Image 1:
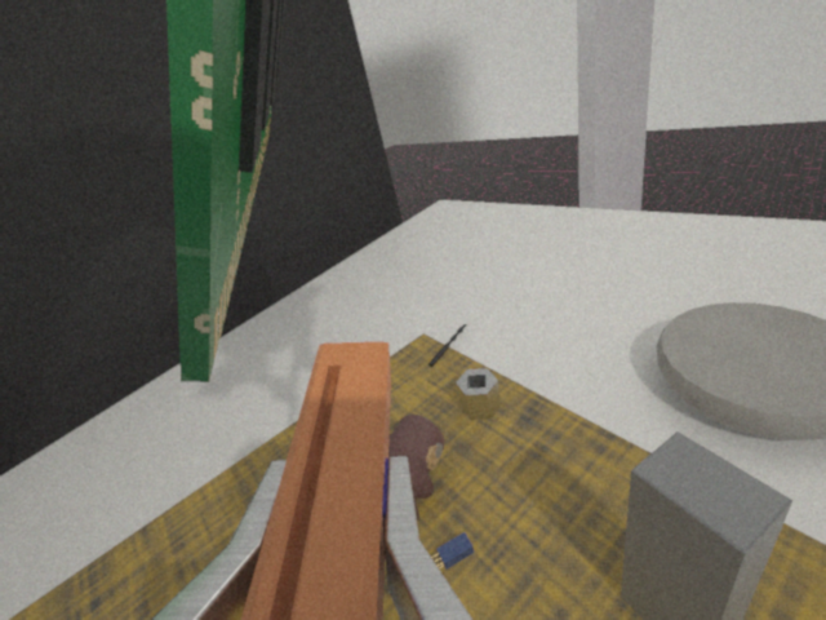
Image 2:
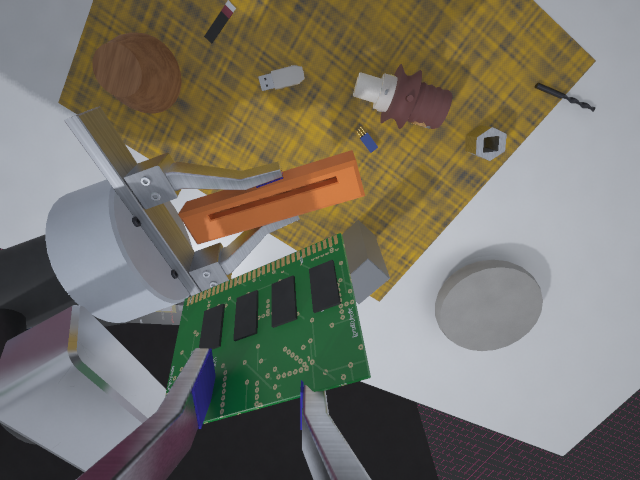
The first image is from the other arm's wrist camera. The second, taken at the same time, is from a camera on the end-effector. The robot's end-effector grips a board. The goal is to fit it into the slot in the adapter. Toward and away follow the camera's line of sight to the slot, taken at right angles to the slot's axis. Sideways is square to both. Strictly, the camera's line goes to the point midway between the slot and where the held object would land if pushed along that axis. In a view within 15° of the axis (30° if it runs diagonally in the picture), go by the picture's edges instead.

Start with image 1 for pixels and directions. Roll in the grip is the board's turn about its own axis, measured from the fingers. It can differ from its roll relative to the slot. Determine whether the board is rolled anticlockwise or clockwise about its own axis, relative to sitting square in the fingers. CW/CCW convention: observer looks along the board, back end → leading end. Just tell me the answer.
Anticlockwise
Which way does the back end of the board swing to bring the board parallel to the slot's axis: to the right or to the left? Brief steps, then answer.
Leading end at (247, 196)
20 mm back along its center line: (257, 11)
If it were straight, that would be at (204, 3)
The difference has a component of 51.4 px to the right
At about 10.4 px/mm, that's 51.4 / 10.4 = 4.9 mm
Its back end leans asin(4.9 / 20) = 14° that way, so its leading end points to the left
=> Left
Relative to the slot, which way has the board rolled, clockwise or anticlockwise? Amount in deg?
Anticlockwise, 12 deg
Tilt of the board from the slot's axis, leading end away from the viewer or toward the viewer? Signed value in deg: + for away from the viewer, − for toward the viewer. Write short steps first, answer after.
If it were straight, the board would be seen about 75° from end-on
It's seen about 69° from end-on
Its back end leans 75 - 69 = 6° toward the viewer, so its leading end points away from the viewer
=> 6
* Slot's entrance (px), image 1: (310, 474)
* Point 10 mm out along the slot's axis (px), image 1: (302, 439)
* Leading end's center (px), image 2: (257, 269)
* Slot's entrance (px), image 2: (271, 199)
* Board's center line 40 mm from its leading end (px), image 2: (253, 388)
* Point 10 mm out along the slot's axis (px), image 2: (269, 208)
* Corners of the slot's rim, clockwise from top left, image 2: (207, 215), (336, 176), (338, 182), (210, 220)
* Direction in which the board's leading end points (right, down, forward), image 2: [-0.11, -0.74, 0.66]
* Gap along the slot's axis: 54.8 mm
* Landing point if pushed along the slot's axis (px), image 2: (270, 199)
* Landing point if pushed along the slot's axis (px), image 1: (310, 476)
